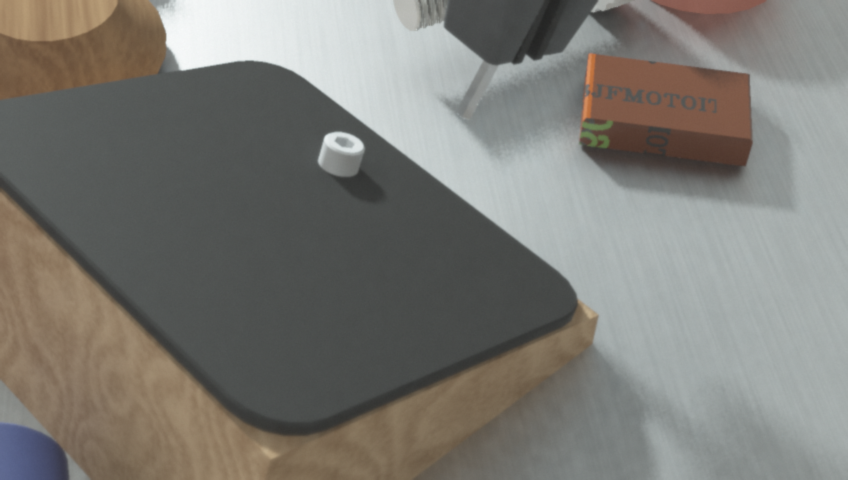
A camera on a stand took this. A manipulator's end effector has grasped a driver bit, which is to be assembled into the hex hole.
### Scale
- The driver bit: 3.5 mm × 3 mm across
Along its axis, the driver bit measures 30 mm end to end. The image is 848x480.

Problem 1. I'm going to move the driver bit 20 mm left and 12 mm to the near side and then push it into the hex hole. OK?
No. Swing the driver bit's tail end 8.0 degrees left and 2.1 degrees to the far side, pivoting on its leading end. Then make that move, and slide it straight in.
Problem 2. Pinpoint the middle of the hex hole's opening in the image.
(345, 142)
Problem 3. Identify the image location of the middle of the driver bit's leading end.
(463, 114)
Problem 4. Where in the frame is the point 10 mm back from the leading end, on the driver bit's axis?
(485, 73)
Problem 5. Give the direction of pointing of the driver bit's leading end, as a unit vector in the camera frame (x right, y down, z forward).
[-0.40, 0.74, 0.54]
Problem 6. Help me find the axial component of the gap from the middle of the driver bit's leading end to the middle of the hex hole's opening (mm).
7
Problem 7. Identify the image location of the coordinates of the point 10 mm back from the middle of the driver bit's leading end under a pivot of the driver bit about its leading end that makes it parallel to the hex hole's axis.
(478, 69)
